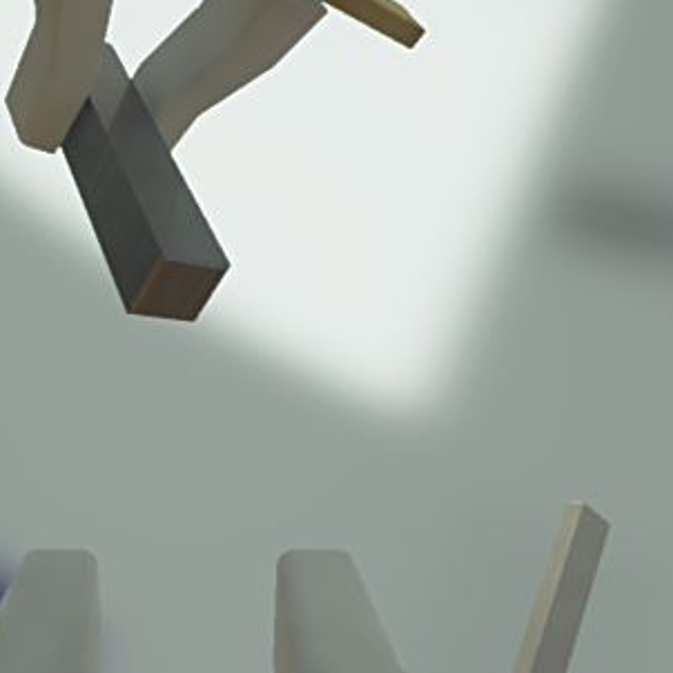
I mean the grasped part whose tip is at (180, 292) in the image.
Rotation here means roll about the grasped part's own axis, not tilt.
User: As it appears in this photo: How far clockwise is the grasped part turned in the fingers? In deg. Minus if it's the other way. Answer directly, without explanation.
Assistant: -5
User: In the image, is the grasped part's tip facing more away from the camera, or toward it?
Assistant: toward
